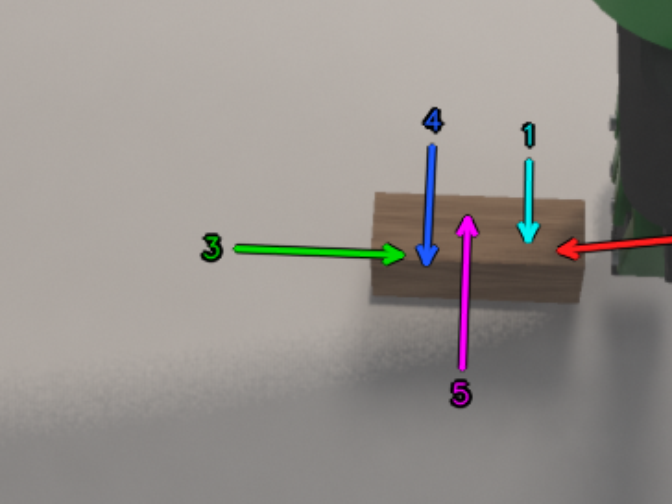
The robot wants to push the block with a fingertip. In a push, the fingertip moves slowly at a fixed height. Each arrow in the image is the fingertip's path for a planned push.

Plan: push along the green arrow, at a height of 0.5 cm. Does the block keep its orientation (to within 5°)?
Yes
